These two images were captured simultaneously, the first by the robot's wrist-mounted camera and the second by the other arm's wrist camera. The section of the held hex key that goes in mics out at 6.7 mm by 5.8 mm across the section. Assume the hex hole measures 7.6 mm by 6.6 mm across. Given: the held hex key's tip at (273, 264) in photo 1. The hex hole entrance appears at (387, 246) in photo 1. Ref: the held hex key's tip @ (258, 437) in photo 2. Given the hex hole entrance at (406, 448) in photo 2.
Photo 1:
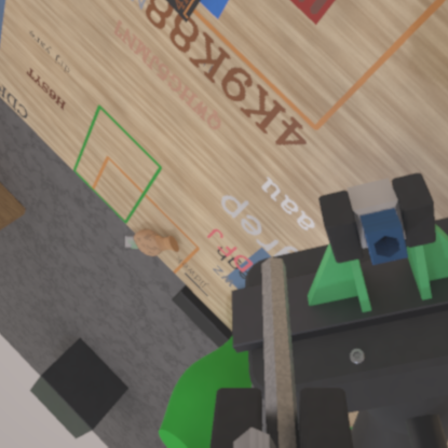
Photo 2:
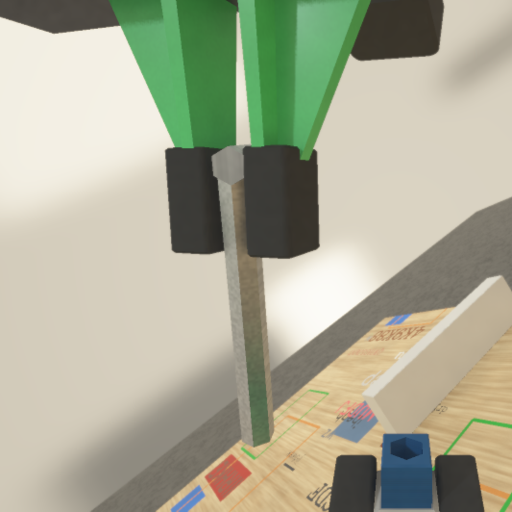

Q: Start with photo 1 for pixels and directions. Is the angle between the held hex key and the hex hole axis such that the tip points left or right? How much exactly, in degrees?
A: Left, 1°

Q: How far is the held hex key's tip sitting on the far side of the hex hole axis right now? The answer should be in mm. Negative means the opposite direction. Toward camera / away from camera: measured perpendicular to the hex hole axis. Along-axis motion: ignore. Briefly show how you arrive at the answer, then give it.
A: Photo 1: tip at (273, 264), hex hole at (387, 246)
Photo 2: tip at (258, 437), hex hole at (406, 448)
Let g be the gap along the axis, d the offset away from photo 1's camera, and s the offset to the right in photo 1
s ≈ -31.4 mm
In photo 1 it looks -3.9 mm out along the axis: 0.63 g + 0.76 d + 0.14 s = -3.9
In photo 2 it looks 1.7 mm out along the axis: 0.83 g - 0.55 d - 0.05 s = 1.7
Solving: g = 0.4 mm, d = 0.3 mm
Final answer: 0.3

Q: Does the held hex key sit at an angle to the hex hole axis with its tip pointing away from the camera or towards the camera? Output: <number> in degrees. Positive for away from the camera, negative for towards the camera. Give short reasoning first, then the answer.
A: Tip at (273, 264)
30 mm back along its center line: (278, 363)
If it were straight, that would be at (273, 353)
The difference has a component of 11.0 px away from the camera
At about 3.27 px/mm, that's 11.0 / 3.27 = 3.4 mm
Its rear end leans asin(3.4 / 30) = 7° that way, so its tip points towards the camera
Final answer: -7
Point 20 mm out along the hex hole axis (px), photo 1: (405, 299)
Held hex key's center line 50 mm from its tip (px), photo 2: (239, 204)
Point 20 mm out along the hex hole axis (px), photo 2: (406, 354)
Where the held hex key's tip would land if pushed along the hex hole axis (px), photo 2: (258, 439)
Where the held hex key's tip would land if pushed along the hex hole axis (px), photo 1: (273, 263)

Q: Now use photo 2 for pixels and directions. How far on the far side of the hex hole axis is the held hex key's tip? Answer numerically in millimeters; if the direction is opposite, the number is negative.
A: 8.2

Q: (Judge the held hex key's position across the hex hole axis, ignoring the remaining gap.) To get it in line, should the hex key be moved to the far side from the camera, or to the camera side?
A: To the camera side, 8.2 mm.
